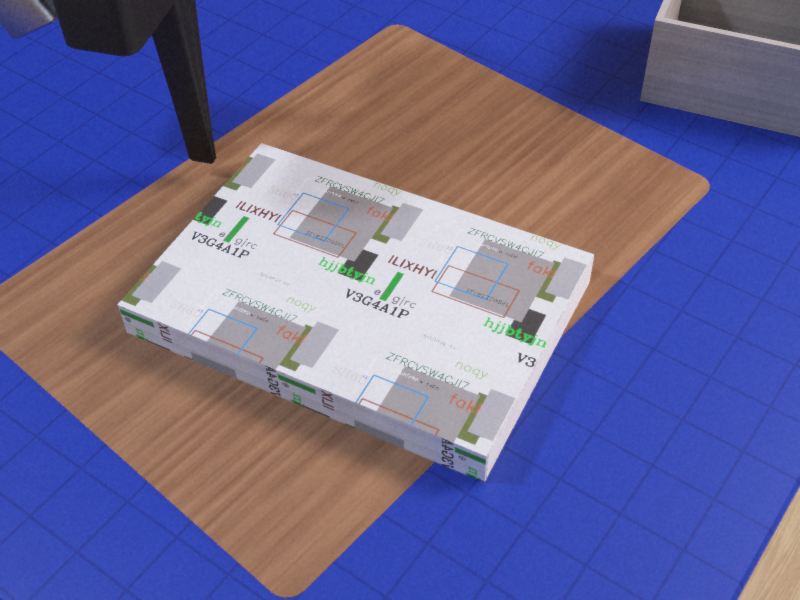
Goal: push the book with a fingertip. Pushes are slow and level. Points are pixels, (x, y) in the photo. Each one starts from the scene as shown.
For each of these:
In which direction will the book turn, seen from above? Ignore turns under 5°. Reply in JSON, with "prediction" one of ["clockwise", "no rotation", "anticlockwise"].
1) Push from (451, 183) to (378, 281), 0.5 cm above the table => {"prediction": "no rotation"}
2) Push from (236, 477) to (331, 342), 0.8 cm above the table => {"prediction": "no rotation"}
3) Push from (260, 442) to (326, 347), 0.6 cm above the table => {"prediction": "no rotation"}
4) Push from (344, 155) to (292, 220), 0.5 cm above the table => {"prediction": "anticlockwise"}
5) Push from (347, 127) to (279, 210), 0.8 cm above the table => {"prediction": "anticlockwise"}
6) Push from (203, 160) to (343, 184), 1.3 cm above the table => {"prediction": "clockwise"}
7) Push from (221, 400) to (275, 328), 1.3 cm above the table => {"prediction": "clockwise"}
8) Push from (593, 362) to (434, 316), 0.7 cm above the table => {"prediction": "no rotation"}
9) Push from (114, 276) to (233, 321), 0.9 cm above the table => {"prediction": "anticlockwise"}
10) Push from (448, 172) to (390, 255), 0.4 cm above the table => {"prediction": "no rotation"}
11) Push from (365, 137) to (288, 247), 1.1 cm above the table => {"prediction": "anticlockwise"}
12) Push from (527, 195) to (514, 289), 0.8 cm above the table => {"prediction": "clockwise"}
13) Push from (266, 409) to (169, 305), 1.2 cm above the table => {"prediction": "clockwise"}
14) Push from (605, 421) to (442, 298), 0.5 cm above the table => {"prediction": "anticlockwise"}
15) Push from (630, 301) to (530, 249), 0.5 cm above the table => {"prediction": "anticlockwise"}
